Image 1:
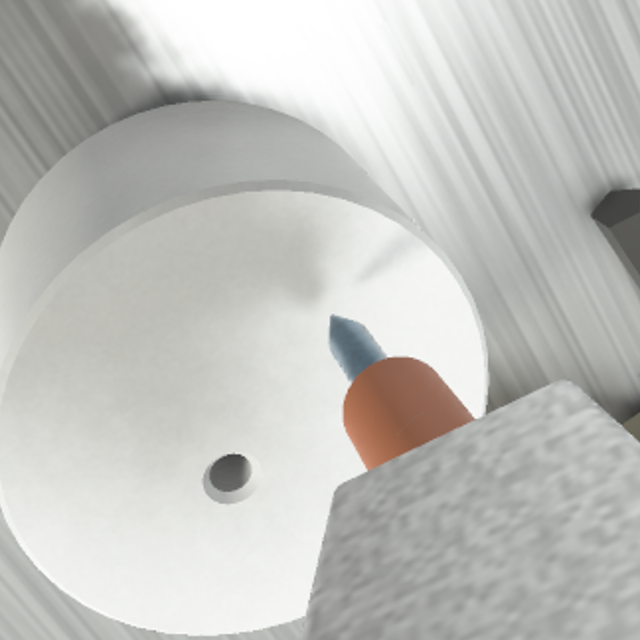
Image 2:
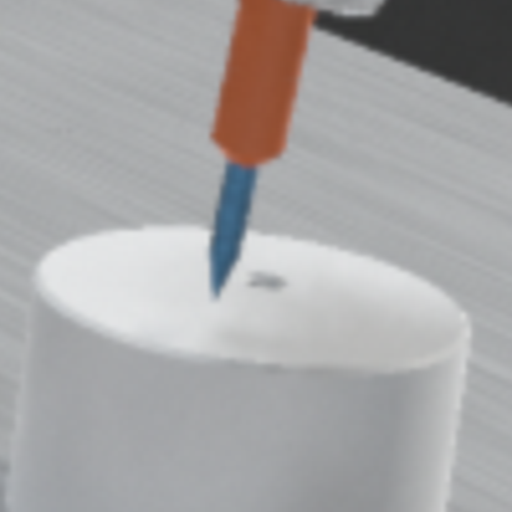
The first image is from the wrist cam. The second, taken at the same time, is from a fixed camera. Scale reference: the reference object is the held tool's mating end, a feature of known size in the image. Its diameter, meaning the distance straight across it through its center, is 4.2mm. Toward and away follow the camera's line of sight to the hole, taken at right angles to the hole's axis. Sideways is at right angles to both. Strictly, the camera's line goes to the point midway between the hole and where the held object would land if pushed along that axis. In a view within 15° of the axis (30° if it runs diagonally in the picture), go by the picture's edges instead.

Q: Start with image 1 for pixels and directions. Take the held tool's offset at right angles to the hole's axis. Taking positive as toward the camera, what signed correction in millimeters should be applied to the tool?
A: -14.5 mm
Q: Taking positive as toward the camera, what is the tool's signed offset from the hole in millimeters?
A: +14.5 mm
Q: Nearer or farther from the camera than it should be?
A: nearer
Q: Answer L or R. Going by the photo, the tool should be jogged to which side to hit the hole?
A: L
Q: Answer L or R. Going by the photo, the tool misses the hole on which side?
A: R
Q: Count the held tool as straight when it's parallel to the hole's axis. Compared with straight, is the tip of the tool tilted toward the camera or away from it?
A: The tip is tilted 6.9° away from the camera.
